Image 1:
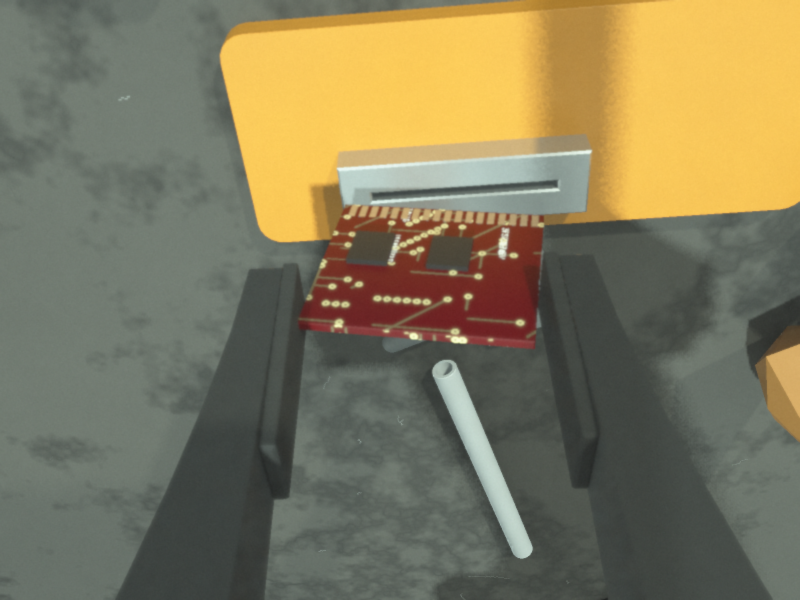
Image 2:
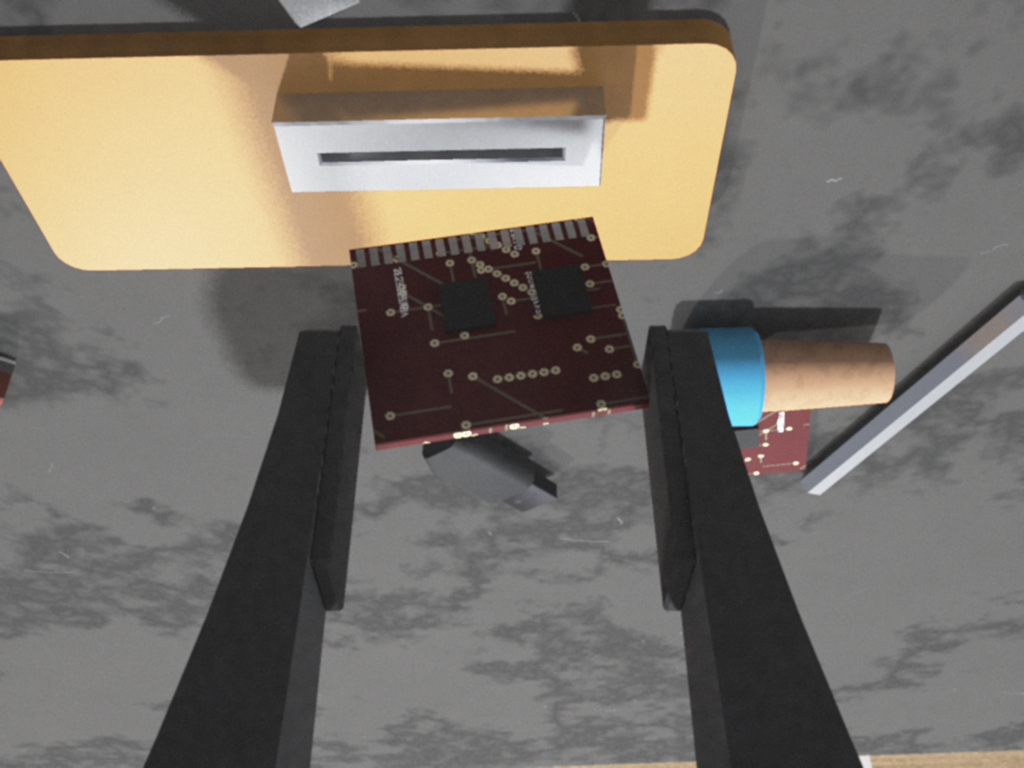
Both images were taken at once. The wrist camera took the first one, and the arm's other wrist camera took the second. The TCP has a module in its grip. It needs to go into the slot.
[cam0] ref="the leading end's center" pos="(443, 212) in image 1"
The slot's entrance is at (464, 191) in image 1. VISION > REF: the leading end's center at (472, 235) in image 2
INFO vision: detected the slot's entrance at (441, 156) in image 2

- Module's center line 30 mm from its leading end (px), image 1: (418, 316)
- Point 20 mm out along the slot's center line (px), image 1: (471, 250)
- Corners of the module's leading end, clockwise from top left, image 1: (346, 203), (544, 214), (543, 221), (346, 210)
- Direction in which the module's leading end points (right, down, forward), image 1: [0.17, -0.64, 0.75]
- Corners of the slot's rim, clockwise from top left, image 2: (319, 154), (563, 149), (562, 159), (321, 164)
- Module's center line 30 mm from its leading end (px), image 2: (508, 397)
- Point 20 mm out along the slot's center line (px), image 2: (437, 253)
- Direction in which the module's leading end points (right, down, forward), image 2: [-0.18, -0.82, 0.54]
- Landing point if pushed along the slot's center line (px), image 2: (473, 175)
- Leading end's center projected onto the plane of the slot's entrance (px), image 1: (440, 176)

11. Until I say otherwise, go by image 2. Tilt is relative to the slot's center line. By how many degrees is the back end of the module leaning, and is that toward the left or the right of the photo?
10.3°, toward the right.

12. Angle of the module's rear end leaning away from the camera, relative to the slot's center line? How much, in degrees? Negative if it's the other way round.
0.0

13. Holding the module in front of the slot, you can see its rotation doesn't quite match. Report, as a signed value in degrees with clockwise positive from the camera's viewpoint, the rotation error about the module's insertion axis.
+1.6 degrees

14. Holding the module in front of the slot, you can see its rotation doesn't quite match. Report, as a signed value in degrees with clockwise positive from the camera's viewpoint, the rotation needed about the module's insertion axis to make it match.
-1.6 degrees

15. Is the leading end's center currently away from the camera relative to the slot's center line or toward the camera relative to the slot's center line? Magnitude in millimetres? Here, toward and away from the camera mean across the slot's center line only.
Away, 4 mm

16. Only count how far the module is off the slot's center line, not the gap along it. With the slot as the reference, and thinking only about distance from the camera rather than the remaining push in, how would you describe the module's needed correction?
Closer to the camera

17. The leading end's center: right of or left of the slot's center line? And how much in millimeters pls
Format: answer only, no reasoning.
Right, 5 mm

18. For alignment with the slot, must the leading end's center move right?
No

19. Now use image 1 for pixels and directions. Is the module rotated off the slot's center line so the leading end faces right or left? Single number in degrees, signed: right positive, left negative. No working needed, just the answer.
+10.2

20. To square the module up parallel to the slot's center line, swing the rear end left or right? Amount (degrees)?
Right, 10.2 deg
